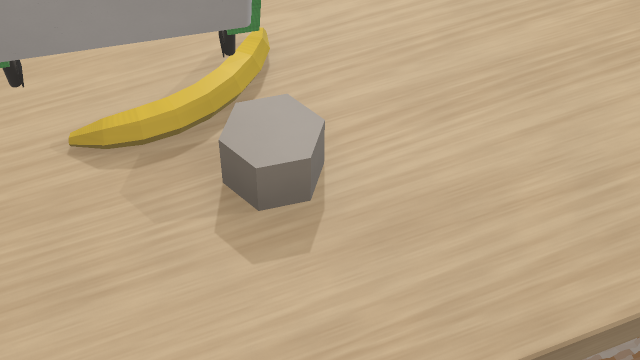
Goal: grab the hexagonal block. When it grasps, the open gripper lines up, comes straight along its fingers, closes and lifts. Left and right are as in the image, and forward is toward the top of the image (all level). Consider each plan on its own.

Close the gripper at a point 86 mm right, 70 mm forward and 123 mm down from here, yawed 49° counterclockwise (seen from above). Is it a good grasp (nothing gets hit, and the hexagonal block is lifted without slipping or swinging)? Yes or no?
No

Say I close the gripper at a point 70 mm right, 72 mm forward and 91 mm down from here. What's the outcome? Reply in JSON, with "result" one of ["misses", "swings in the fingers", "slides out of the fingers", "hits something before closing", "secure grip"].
{"result": "misses"}

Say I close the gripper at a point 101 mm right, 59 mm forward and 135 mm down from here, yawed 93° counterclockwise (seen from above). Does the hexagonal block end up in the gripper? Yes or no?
No

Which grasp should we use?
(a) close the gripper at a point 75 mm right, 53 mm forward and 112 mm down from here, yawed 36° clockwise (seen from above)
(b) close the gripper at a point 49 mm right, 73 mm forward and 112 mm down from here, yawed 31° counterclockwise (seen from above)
(a)

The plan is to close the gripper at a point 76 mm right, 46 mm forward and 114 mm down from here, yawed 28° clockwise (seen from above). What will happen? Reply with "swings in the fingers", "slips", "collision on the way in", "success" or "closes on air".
success

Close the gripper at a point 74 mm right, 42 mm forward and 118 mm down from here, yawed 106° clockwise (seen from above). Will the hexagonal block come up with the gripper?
Yes.

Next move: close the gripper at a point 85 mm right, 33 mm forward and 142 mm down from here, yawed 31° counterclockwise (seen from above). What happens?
A finger hits the table on the way in.

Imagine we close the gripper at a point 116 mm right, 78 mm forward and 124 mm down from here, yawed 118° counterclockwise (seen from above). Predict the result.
The fingers miss it, and close on air.
